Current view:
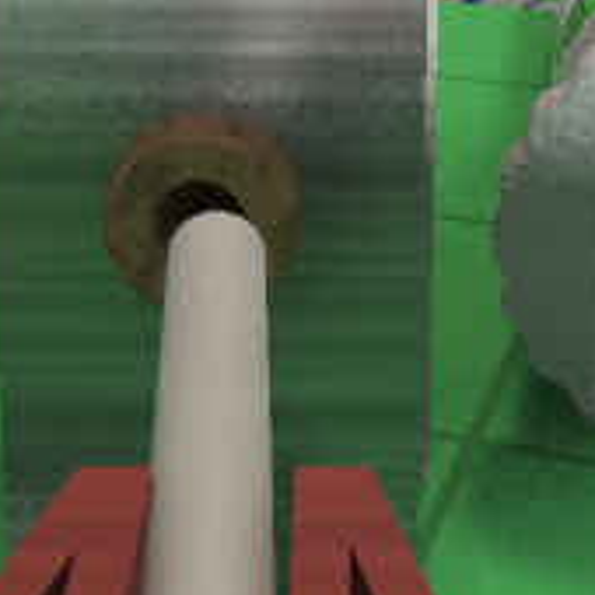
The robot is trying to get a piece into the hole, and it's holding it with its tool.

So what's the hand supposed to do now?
Swing the piece's tail end 4 degrees left, pivoting on its tip. Shift the piece 1.3 mm left and 2.5 mm away from the camera. Then push it straight in.
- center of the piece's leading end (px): (216,255)
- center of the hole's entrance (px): (199,228)
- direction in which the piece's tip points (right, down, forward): [-0.05, -0.32, 0.95]
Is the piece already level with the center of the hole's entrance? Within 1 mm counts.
no
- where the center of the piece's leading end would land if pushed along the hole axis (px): (228,196)
